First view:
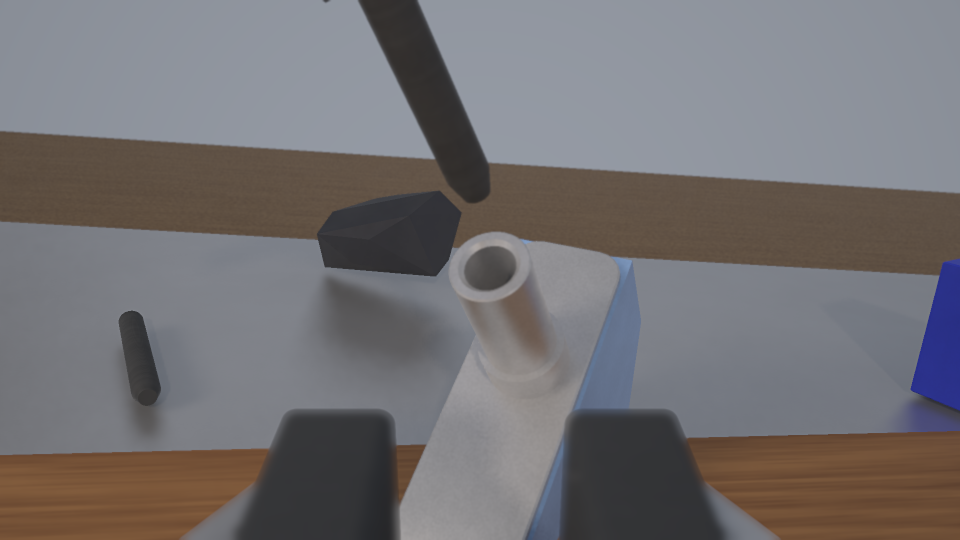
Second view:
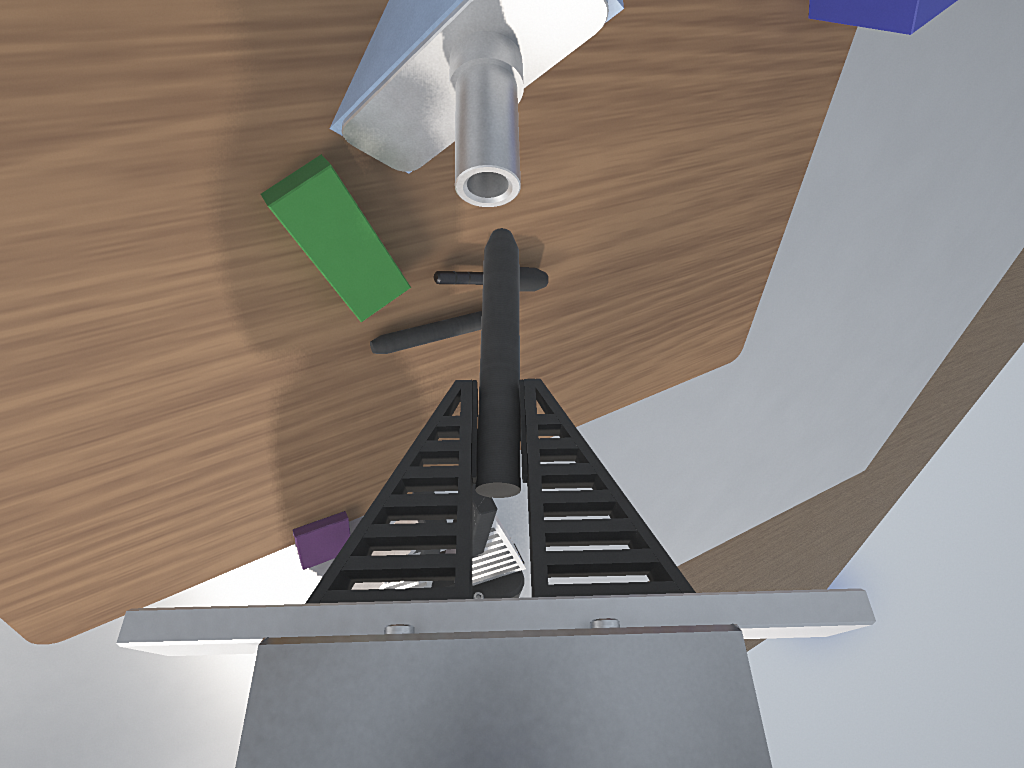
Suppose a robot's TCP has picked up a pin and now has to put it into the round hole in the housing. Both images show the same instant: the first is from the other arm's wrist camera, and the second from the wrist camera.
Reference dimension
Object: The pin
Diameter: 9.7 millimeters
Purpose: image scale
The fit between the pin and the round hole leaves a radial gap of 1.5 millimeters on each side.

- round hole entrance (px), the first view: [489, 265]
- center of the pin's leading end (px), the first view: [477, 194]
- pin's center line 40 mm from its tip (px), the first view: [401, 30]
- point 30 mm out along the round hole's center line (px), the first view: [455, 181]
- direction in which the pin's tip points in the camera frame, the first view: [0.34, 0.69, 0.64]
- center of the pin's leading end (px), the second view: [501, 236]
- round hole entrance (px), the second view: [487, 188]
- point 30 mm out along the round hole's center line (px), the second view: [489, 278]
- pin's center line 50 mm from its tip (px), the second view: [499, 389]
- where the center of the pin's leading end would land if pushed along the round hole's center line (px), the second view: [500, 179]
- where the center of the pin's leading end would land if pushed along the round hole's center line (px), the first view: [496, 245]
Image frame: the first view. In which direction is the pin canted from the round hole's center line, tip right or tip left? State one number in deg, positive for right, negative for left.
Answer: 3
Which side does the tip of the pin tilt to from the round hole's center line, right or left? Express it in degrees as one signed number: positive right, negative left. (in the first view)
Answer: 3
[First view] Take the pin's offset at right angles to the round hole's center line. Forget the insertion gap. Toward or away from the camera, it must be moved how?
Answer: Toward the camera
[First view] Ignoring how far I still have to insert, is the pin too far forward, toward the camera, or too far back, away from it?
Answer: It's too far back.
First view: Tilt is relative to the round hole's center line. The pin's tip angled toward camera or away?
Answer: toward
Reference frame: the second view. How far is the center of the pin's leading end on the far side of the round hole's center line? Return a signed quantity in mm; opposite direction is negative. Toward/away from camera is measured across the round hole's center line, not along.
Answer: -4.2
